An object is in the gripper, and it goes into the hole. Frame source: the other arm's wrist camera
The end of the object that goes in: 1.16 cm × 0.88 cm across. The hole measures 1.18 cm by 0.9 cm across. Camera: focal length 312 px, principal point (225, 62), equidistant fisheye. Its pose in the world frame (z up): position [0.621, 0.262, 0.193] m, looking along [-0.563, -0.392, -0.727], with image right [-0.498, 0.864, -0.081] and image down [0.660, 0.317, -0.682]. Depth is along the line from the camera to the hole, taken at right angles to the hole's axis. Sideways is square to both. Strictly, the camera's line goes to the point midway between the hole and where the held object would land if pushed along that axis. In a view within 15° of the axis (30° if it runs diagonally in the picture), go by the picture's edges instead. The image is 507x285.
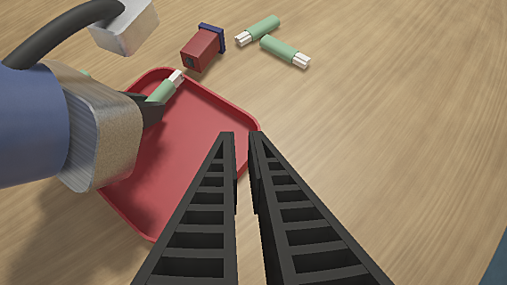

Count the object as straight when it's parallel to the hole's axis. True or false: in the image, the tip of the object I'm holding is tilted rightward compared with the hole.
True
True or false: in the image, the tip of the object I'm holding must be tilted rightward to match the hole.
False
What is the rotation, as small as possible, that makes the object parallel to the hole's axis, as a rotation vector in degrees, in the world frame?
[0, 0, 3]
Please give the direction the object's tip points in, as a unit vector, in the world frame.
[-1.00, 0.06, 0.00]
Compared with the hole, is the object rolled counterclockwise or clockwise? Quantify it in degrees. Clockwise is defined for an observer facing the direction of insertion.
Can't tell exactly from this view: somewhere between 21 degrees clockwise and 18 degrees counterclockwise. A closer look or another angle would help.
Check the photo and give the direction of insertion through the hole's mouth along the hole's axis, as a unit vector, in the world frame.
[-1.00, 0.00, 0.00]
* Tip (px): (180, 74)
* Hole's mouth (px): (190, 62)
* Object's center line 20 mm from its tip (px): (167, 88)
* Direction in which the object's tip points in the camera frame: [0.55, -0.64, 0.54]
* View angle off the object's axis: 65 degrees
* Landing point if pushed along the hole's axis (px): (190, 62)
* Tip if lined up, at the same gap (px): (180, 74)
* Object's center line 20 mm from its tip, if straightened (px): (168, 88)
